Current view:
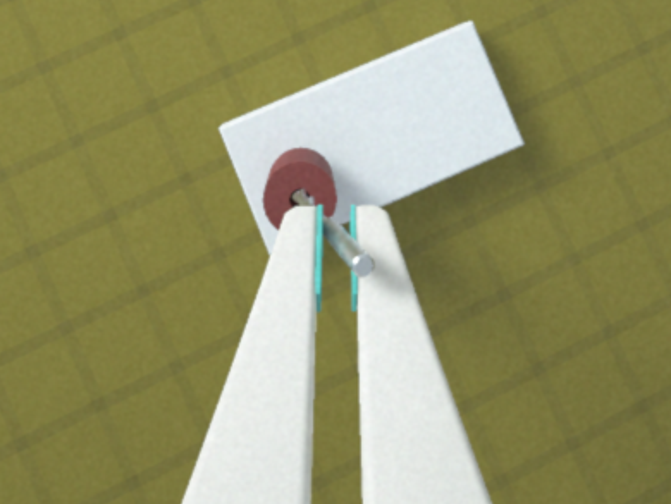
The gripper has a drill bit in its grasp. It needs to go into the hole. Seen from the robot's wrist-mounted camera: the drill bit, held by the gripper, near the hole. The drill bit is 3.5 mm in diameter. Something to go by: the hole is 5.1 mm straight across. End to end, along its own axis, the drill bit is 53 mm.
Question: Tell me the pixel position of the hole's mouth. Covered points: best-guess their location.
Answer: (299, 199)
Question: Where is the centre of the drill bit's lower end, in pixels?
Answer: (299, 194)
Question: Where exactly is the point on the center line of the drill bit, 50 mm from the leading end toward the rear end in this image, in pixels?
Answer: (358, 260)
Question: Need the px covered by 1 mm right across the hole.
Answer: 4.2
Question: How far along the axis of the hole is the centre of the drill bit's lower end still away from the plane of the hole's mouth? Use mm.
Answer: Can't tell exactly from nearly end-on: probably 0 to 11 mm. A look from the side would help.
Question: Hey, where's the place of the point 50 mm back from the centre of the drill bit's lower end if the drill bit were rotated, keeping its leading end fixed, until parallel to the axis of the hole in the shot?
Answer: (295, 265)
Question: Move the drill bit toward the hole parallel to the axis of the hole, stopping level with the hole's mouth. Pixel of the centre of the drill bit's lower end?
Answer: (299, 188)
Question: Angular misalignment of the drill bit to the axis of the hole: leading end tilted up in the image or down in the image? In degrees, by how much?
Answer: Down, 0.3°
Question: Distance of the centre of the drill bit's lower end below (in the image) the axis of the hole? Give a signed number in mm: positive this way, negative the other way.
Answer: -3
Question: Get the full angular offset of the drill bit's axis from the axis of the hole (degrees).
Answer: 11.4°
